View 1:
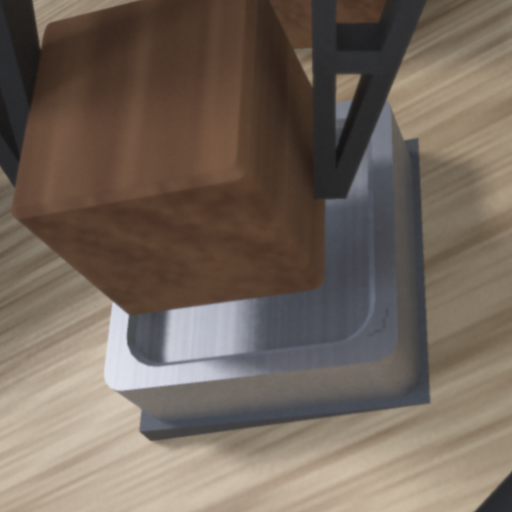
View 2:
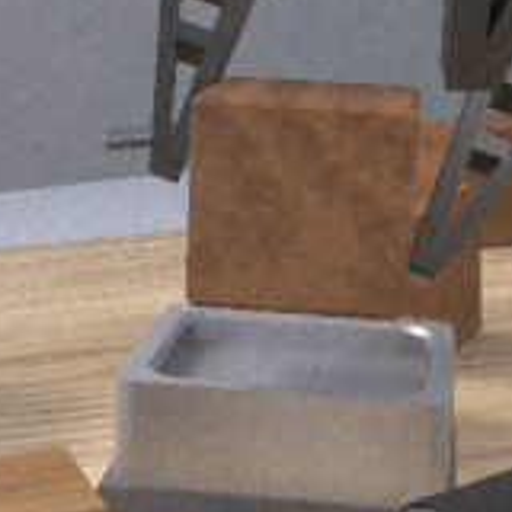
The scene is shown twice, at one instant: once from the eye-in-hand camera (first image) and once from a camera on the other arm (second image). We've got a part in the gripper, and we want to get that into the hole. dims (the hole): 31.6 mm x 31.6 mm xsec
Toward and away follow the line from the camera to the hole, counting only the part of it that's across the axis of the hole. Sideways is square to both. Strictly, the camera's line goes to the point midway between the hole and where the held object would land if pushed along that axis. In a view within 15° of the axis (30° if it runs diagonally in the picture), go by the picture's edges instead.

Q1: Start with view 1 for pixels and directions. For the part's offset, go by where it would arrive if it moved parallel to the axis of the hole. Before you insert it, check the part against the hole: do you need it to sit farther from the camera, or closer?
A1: Farther

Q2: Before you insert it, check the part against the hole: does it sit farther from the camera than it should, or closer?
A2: Closer
